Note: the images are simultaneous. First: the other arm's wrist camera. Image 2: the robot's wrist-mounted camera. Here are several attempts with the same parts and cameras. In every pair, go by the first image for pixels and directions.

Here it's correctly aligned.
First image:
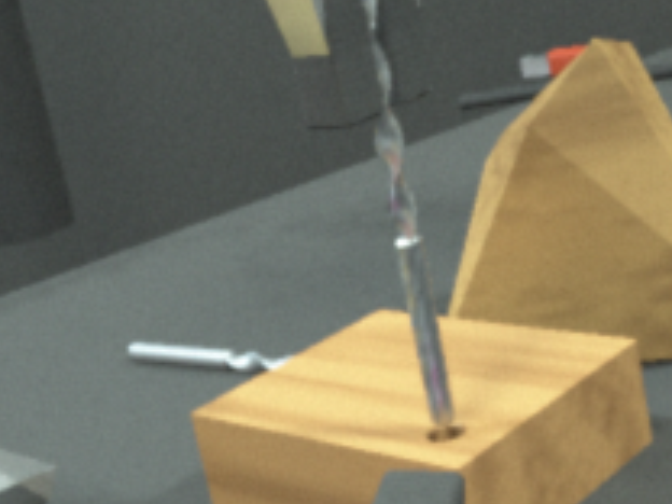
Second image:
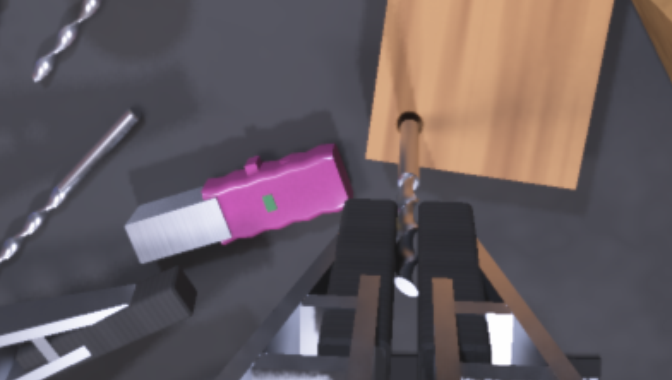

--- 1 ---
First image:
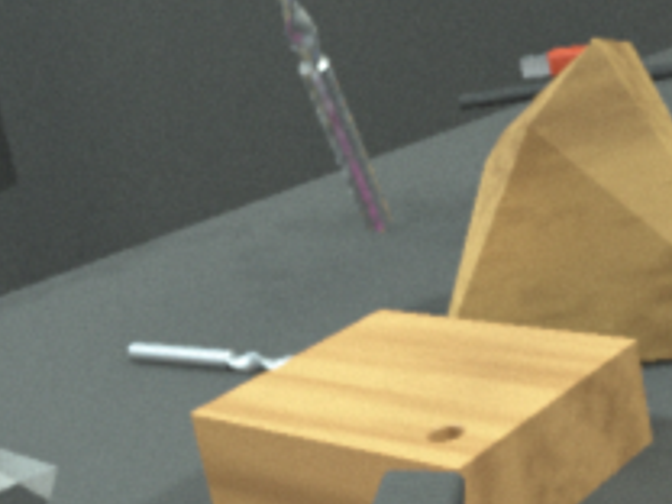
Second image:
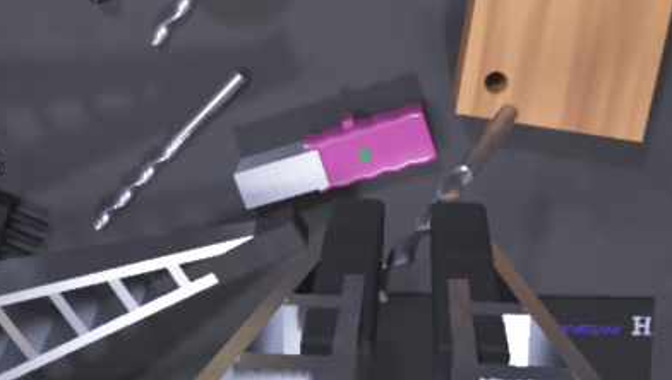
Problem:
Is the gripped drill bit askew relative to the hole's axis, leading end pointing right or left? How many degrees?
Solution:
right, 9 degrees
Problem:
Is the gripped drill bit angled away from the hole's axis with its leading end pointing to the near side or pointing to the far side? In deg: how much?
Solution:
far side, 23 degrees
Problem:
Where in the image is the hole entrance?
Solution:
[446, 432]

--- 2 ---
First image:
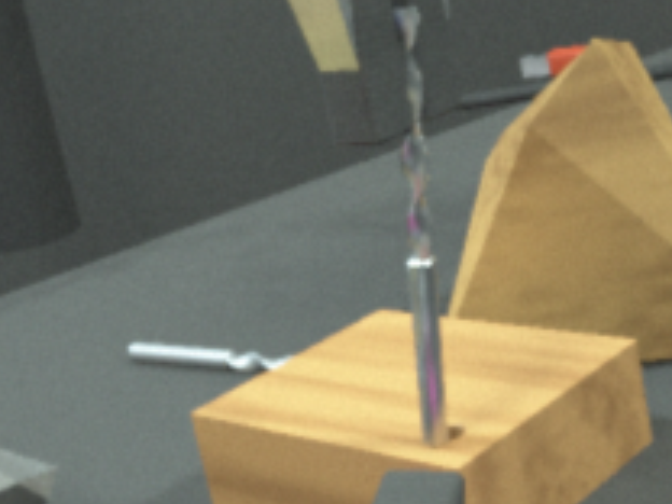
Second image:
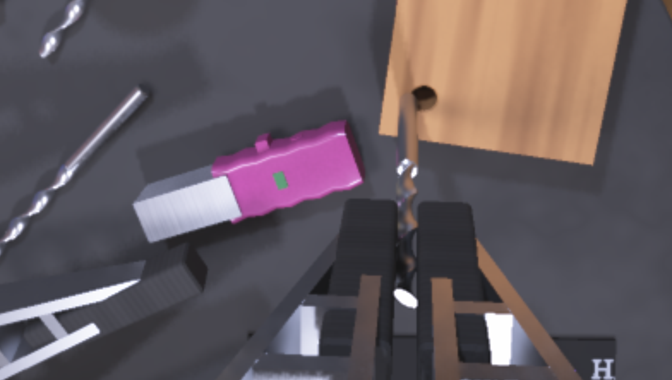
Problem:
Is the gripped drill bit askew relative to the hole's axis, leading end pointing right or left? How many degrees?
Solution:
left, 6 degrees
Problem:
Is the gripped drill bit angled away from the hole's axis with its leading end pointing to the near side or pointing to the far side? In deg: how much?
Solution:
far side, 4 degrees
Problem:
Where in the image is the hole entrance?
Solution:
[446, 432]

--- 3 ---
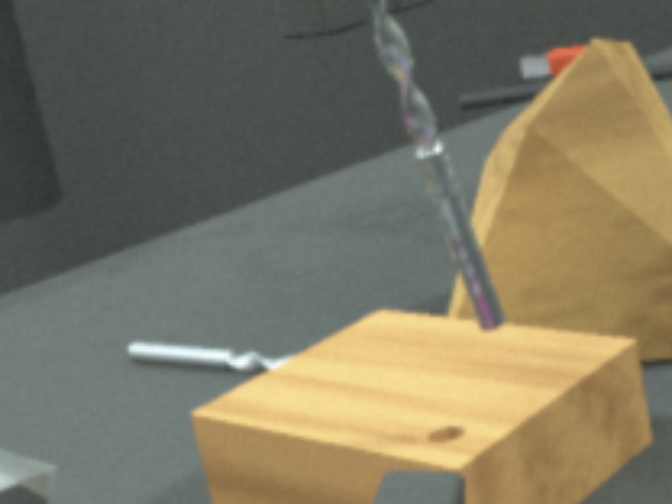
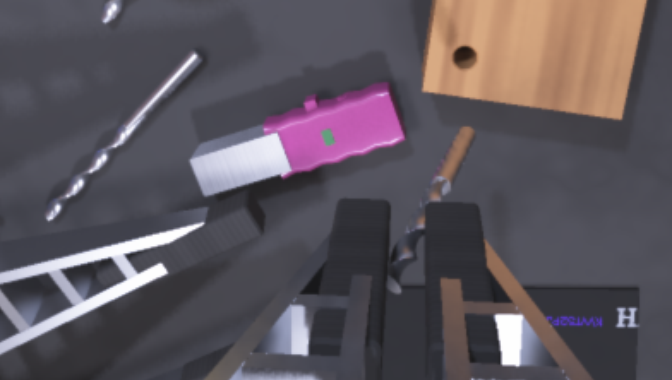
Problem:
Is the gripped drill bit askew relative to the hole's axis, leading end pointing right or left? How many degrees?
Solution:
right, 9 degrees
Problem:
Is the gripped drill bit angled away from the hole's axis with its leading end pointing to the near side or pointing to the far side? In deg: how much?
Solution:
far side, 10 degrees
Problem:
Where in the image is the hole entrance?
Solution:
[446, 432]

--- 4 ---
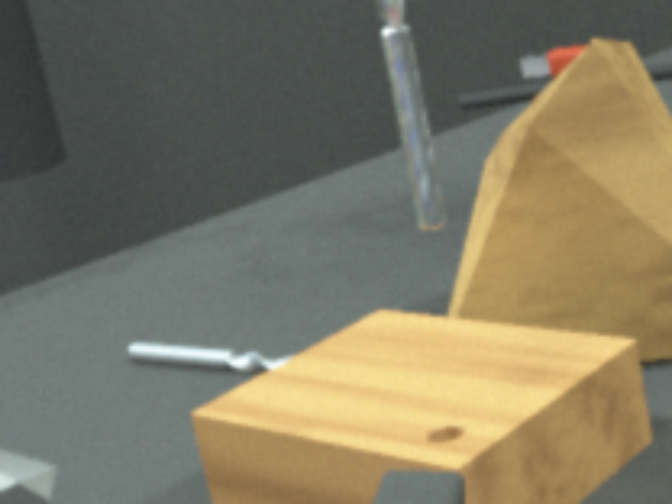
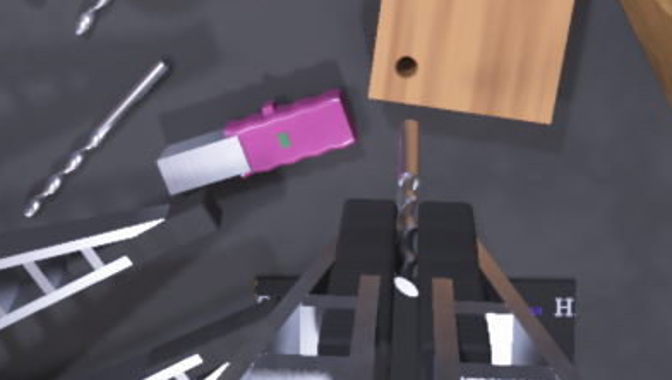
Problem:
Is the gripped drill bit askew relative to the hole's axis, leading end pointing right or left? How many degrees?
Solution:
0 degrees
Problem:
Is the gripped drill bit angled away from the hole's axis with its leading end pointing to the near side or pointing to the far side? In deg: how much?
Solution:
0 degrees
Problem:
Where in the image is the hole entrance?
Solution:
[446, 432]
